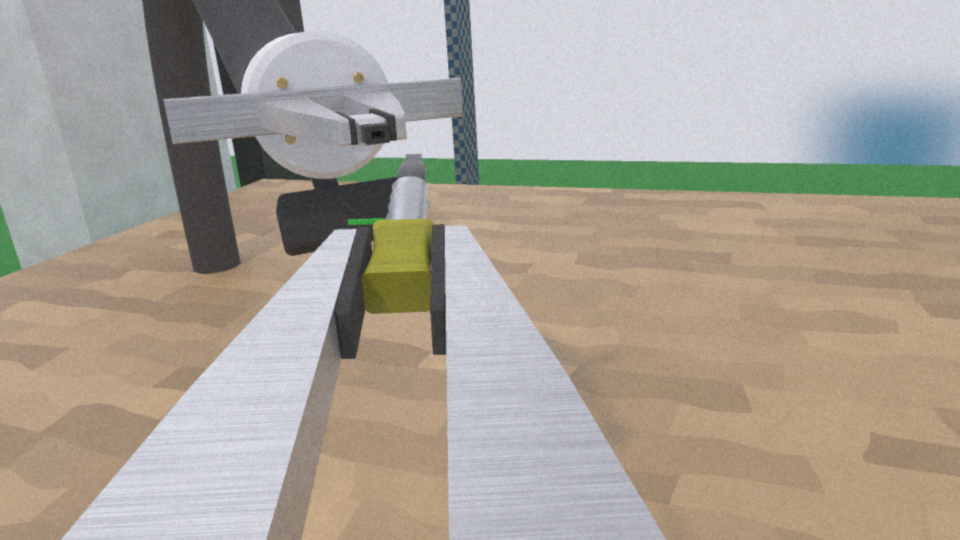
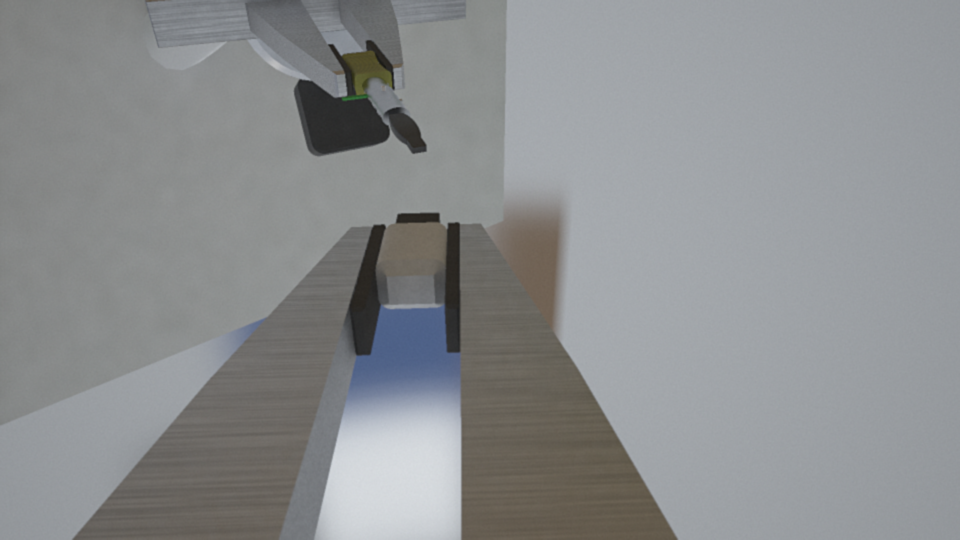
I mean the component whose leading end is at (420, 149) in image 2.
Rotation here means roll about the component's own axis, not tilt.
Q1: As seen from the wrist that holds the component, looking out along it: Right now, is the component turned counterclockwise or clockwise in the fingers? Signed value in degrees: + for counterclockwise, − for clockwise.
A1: 0.0

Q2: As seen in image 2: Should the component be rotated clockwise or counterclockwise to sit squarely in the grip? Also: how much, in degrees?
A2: 0.0°

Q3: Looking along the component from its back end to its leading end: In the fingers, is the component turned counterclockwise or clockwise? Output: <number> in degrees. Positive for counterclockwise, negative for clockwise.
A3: 0.0
